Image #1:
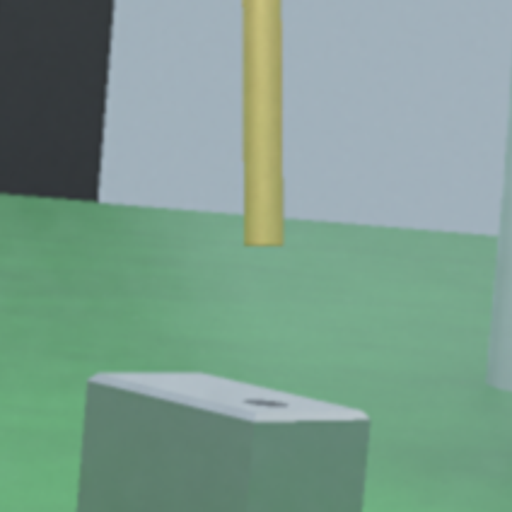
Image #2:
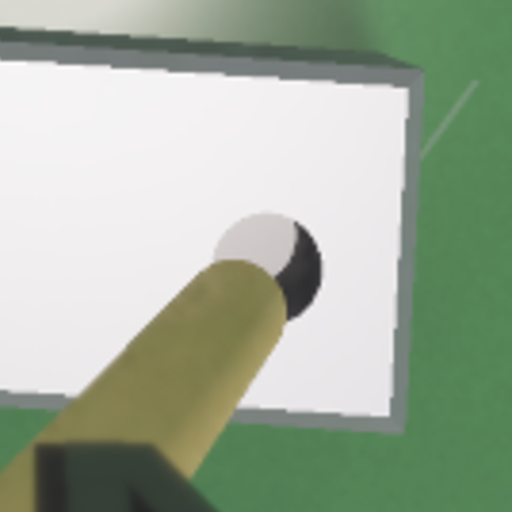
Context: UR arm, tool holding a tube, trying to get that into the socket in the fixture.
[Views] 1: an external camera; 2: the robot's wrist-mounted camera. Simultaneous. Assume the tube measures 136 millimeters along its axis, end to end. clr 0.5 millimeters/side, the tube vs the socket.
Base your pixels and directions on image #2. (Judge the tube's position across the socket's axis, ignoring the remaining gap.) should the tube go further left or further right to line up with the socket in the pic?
further right
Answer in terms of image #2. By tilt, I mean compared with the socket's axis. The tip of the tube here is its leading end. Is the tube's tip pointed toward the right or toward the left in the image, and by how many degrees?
Toward the right, 8°
